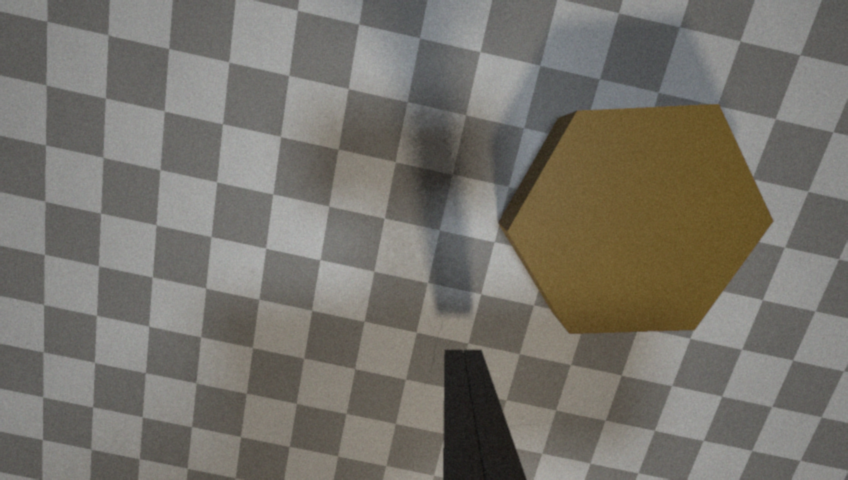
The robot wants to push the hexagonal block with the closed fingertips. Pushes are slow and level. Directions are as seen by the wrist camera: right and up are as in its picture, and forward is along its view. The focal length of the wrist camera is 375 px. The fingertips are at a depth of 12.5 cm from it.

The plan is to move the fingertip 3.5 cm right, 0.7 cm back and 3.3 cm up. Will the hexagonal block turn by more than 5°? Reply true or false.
false

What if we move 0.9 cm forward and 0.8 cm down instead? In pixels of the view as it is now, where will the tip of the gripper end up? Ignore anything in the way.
(460, 378)

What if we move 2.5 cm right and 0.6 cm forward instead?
(532, 359)

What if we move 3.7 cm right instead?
(574, 364)
